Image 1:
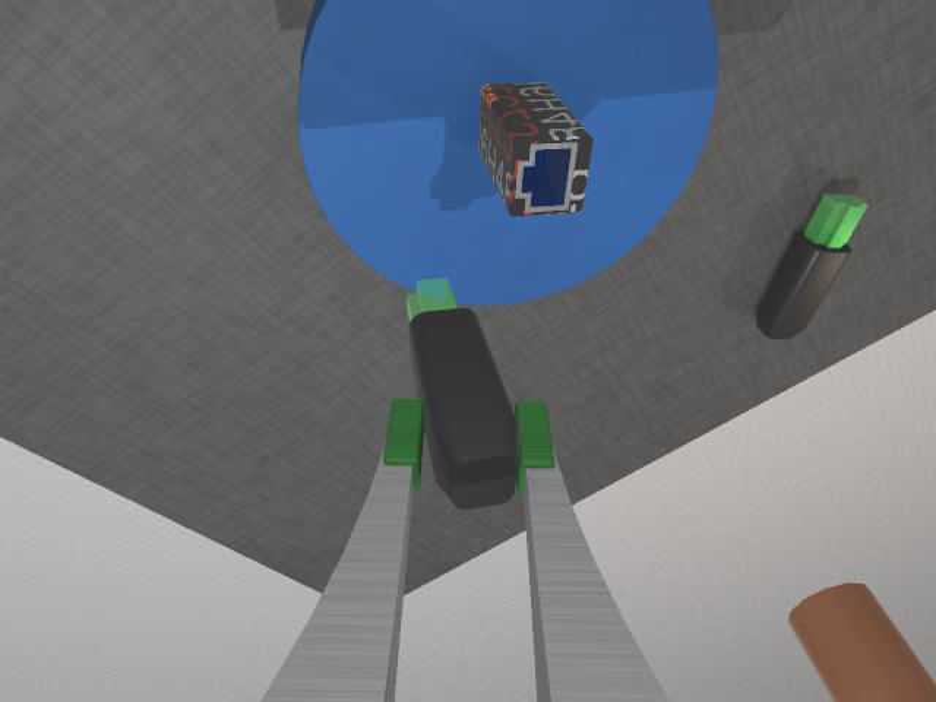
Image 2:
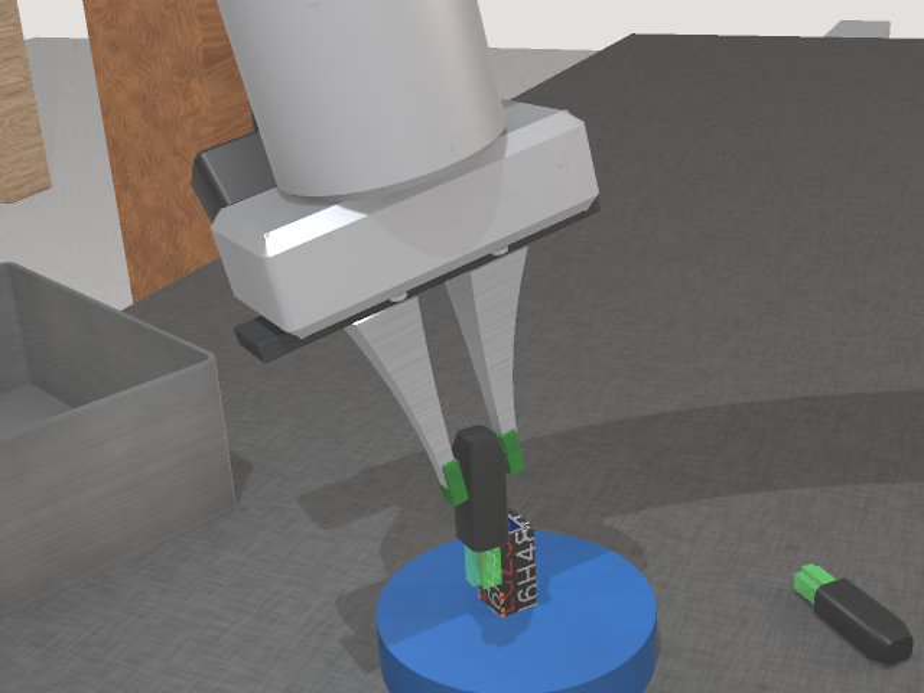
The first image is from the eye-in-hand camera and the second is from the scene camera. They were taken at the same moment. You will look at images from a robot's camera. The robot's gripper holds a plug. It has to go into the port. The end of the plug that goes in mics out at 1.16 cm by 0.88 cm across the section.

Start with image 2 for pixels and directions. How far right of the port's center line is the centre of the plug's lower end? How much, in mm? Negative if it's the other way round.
-7.7
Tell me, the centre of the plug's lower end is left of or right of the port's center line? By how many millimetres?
7.7 mm left
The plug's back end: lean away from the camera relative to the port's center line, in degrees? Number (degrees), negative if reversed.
3
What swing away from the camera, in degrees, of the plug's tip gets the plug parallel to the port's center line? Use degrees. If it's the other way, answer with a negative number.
3
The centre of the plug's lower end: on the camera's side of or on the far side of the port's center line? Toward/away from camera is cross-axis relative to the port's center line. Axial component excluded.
camera's side
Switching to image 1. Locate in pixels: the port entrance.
x=550, y=178
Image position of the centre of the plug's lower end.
x=431, y=300
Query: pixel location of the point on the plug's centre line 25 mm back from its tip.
x=452, y=371
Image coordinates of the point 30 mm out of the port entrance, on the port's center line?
x=600, y=257
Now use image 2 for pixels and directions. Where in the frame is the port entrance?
x=504, y=523
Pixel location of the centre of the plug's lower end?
x=484, y=579
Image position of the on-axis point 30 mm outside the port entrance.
x=500, y=448
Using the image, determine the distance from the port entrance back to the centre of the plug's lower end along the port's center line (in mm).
0.4
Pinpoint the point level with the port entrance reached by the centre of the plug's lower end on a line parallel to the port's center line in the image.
x=484, y=580
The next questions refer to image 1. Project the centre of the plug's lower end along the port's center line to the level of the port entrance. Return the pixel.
x=431, y=299
